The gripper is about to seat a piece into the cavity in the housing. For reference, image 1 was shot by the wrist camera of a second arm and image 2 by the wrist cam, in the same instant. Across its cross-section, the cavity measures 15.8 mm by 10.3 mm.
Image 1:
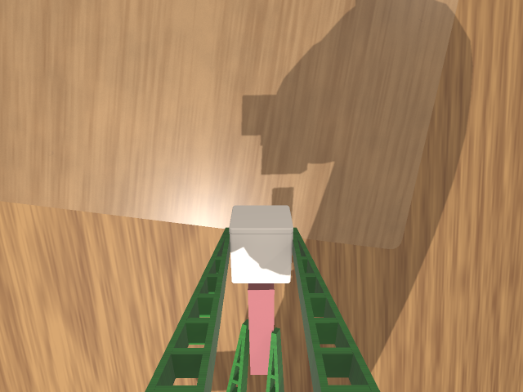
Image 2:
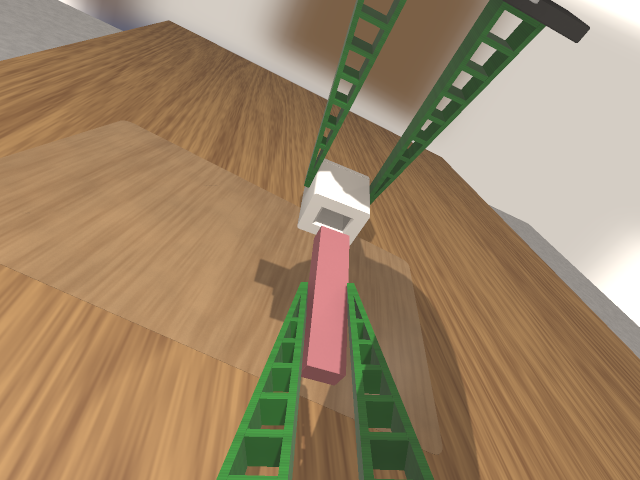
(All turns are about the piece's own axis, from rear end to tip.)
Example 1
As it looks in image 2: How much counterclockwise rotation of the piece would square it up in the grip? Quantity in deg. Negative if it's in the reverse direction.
23
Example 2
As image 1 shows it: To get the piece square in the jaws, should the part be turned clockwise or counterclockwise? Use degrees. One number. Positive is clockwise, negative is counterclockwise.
23
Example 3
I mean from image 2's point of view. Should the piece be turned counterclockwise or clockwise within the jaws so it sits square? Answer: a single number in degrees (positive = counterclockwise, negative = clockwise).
23
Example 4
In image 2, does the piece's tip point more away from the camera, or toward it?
Away
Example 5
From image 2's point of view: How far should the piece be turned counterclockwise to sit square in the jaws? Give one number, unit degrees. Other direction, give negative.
23
